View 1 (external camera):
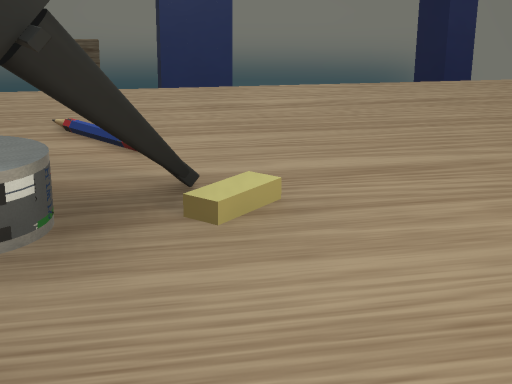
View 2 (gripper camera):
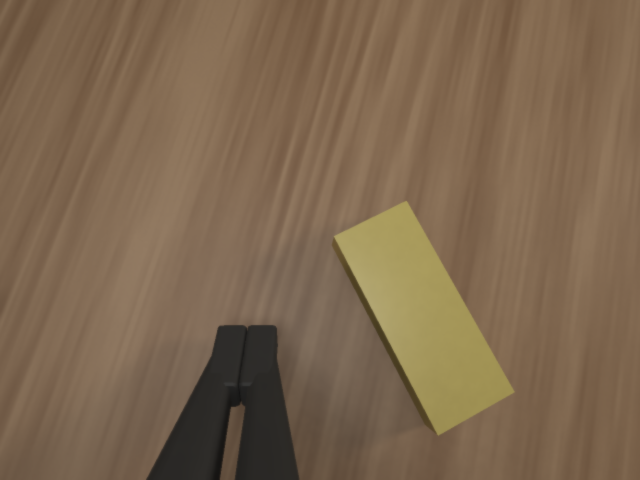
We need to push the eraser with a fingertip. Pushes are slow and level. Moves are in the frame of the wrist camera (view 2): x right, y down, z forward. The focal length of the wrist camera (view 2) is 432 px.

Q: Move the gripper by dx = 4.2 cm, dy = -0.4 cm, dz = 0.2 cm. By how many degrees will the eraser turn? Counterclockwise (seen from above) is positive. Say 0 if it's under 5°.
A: 0
